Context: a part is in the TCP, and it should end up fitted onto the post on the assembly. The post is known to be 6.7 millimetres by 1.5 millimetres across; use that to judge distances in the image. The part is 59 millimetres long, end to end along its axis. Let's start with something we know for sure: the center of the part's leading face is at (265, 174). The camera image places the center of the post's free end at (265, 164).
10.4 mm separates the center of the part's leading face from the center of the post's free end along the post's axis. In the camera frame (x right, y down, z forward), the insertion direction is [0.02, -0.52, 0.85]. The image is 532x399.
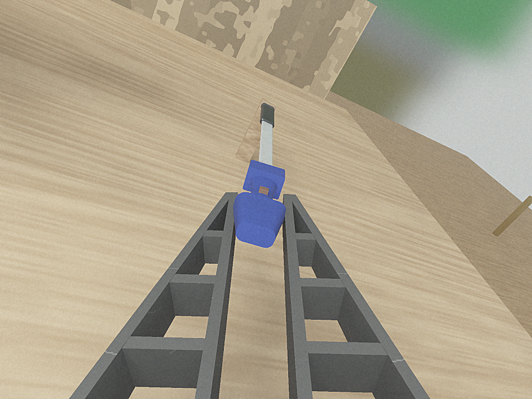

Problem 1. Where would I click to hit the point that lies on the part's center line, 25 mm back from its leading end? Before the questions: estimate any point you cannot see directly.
(262, 194)
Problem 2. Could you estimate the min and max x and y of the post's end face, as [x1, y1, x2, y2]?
[258, 160, 272, 168]
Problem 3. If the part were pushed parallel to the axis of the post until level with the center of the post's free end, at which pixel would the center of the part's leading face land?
(265, 164)
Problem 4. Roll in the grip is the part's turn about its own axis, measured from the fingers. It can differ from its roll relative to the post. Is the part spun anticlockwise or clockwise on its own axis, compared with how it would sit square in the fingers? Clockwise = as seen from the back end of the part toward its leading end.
Clockwise
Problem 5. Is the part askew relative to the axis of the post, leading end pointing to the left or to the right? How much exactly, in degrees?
2° right
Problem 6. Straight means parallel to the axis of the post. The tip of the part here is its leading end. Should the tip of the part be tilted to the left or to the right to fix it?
The tip should be tilted to the left.
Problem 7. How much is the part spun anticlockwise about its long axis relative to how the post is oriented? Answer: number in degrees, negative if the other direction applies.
9
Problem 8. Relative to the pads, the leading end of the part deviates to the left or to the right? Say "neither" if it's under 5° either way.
neither
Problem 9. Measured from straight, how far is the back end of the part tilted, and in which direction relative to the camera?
11°, toward the camera
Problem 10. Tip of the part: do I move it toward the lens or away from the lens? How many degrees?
Toward the lens, 11°
